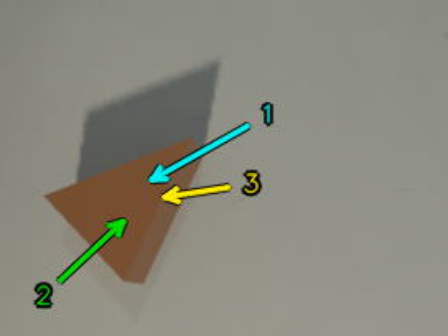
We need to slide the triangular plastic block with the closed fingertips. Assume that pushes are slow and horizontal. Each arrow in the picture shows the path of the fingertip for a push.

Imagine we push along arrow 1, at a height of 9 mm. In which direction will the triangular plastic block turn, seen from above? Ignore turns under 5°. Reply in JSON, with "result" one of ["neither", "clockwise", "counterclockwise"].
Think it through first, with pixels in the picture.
The push goes from (247, 126) to (152, 179).
In the picture, it goes mostly left.
The center of mass is at (130, 210).
The push's line passes above the center of mass.
Pushing left, above the center of mass, turns it counterclockwise.
Answer: {"result": "counterclockwise"}
